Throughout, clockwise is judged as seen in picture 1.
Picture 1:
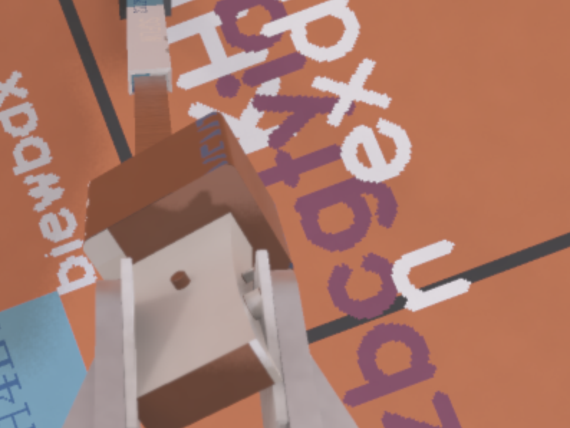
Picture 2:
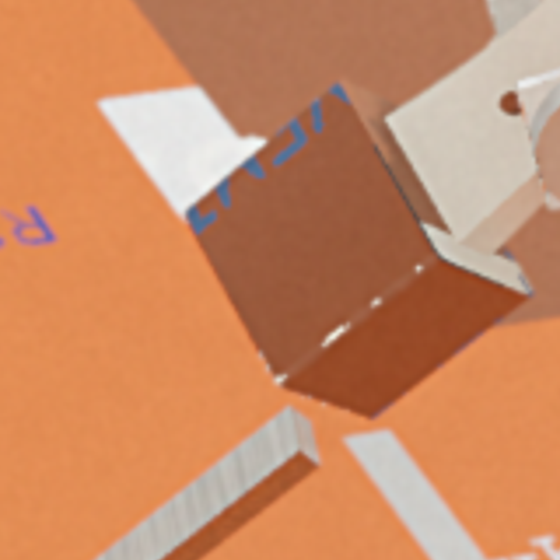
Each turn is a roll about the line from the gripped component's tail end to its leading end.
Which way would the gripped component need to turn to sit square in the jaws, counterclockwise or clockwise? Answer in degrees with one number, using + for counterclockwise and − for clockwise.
-28

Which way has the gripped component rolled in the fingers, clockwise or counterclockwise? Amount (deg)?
counterclockwise, 28 degrees

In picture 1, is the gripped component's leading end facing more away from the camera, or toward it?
away
